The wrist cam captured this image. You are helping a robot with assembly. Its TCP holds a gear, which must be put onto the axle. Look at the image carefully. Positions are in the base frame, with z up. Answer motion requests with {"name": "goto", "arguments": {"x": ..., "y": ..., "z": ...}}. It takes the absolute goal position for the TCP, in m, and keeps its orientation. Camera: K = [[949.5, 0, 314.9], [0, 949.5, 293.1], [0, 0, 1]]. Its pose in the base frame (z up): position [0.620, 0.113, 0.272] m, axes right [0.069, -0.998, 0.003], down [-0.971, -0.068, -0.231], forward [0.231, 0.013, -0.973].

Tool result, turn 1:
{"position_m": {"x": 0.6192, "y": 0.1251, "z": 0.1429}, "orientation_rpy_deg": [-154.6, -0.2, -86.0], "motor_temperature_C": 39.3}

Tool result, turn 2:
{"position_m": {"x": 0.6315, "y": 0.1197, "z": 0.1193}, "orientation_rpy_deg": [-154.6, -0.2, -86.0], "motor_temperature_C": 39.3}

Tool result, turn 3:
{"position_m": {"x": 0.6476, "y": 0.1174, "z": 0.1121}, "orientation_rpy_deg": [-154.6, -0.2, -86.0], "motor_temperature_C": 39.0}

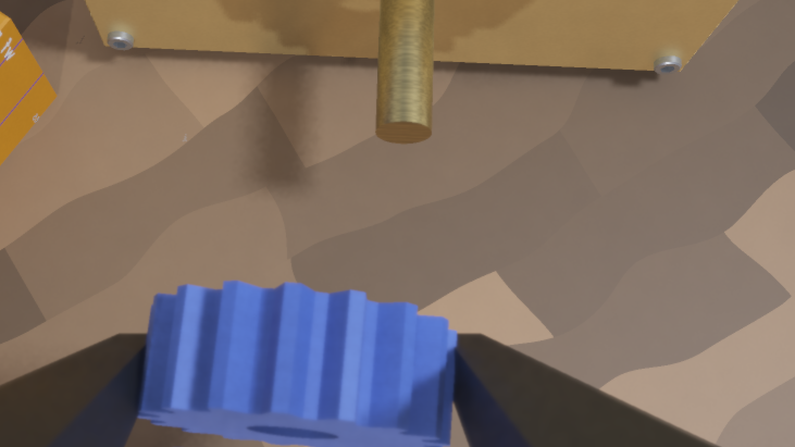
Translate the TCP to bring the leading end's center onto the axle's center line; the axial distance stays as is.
{"name": "goto", "arguments": {"x": 0.6480, "y": 0.0989, "z": 0.0722}}
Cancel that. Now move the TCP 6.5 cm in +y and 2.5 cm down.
{"name": "goto", "arguments": {"x": 0.6476, "y": 0.1824, "z": 0.0871}}
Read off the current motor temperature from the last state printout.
39.0 C
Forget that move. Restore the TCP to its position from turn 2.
{"name": "goto", "arguments": {"x": 0.6315, "y": 0.1197, "z": 0.1193}}
